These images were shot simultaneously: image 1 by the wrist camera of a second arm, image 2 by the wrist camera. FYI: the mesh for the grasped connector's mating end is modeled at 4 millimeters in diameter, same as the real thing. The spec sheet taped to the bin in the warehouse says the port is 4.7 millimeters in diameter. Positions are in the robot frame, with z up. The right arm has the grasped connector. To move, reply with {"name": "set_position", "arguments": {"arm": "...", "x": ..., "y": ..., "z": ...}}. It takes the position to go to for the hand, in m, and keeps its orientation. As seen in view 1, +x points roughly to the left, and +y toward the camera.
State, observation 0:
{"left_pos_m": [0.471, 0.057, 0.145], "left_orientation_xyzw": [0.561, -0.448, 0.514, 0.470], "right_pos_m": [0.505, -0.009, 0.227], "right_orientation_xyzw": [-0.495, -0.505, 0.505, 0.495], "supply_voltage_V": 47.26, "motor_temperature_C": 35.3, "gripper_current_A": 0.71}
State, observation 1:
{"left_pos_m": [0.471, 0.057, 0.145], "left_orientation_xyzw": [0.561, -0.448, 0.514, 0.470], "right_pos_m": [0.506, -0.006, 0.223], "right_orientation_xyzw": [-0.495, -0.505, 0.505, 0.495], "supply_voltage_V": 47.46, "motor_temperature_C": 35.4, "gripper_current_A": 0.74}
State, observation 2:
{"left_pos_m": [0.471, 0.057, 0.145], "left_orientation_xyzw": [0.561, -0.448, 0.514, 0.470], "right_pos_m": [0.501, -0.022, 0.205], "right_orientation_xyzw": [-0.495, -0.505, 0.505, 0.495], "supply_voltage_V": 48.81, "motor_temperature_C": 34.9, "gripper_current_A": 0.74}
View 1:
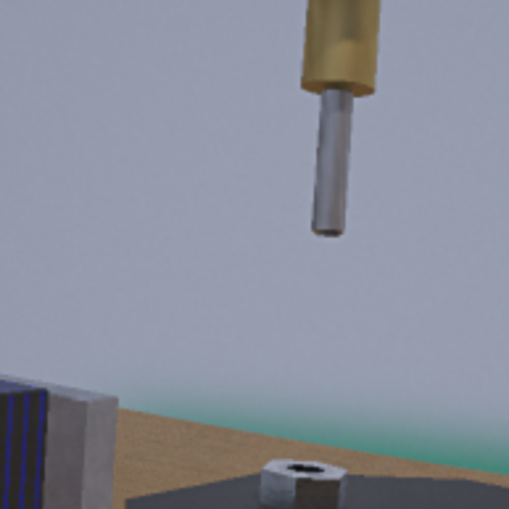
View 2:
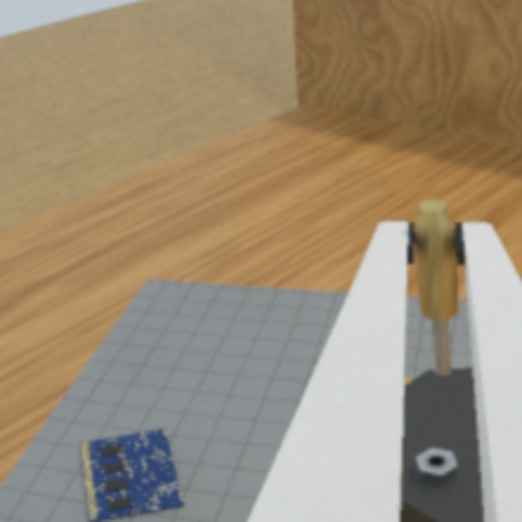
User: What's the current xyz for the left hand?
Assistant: [0.471, 0.057, 0.145]
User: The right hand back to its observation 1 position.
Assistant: {"name": "set_position", "arguments": {"arm": "right", "x": 0.506, "y": -0.006, "z": 0.223}}
